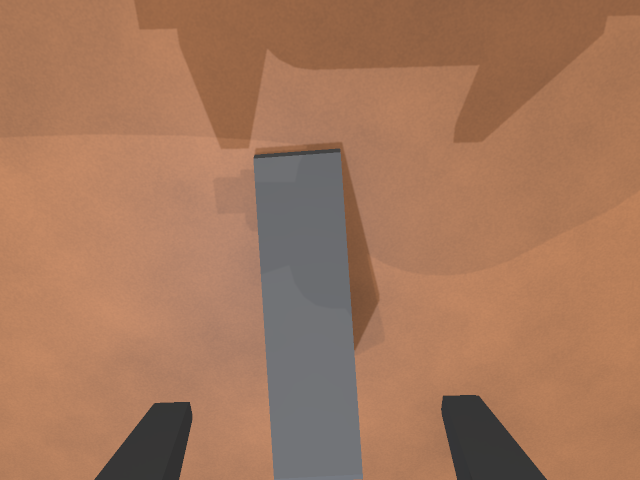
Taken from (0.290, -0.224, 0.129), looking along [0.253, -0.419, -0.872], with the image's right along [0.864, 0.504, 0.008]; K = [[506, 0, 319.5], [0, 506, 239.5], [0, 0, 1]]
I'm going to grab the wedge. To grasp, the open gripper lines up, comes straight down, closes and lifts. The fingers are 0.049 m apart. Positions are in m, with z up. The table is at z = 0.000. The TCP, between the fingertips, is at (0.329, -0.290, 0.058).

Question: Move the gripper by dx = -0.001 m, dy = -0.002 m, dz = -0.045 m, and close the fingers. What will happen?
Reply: It's held firmly, and lifts cleanly.

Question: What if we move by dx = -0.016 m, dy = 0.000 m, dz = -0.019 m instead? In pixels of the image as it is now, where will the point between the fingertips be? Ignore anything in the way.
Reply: (254, 313)
